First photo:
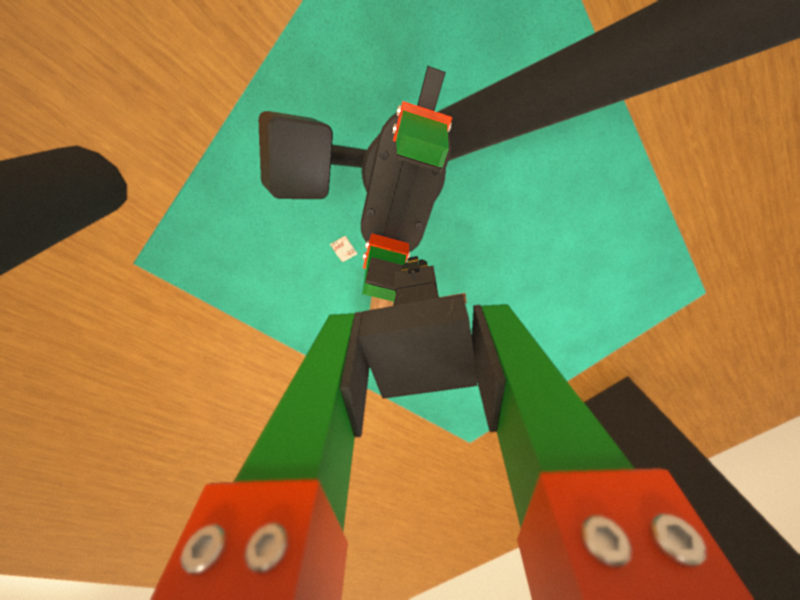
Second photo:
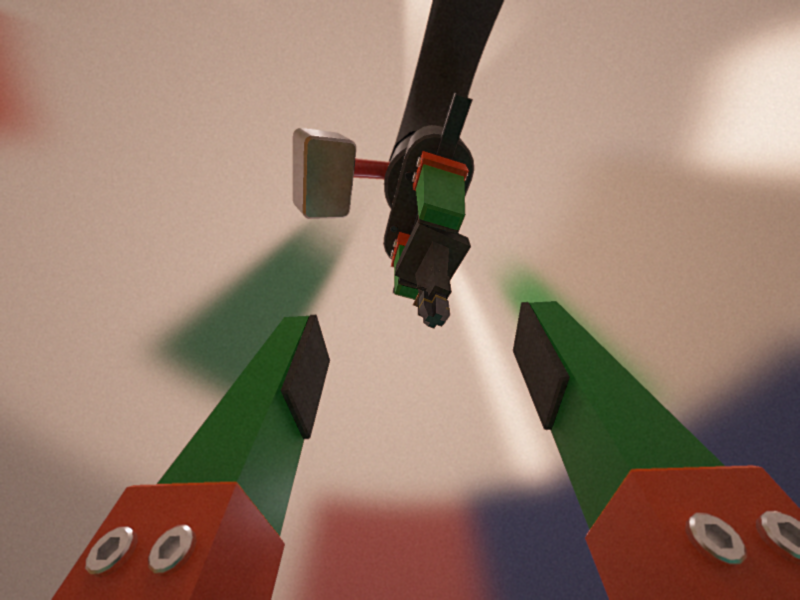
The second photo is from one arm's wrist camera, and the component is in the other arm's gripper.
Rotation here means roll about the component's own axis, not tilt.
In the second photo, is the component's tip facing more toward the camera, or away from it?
Toward

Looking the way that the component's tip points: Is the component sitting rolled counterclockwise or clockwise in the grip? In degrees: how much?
8° counterclockwise
